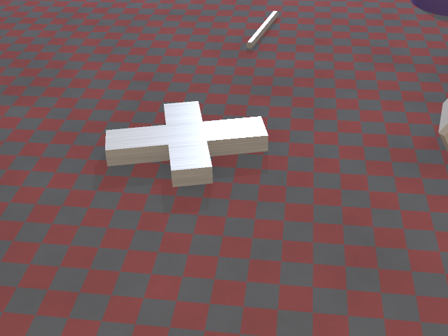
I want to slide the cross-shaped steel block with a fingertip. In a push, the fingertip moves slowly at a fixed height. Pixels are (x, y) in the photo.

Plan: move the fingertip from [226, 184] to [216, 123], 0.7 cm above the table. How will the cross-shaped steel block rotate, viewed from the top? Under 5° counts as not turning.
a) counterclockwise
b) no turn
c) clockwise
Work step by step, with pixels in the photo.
In the photo, it goes mostly up.
The center of mass is at [186, 140].
The push's line passes right of the center of mass.
Pushing up, right of the center of mass, turns it counterclockwise.
Answer: a
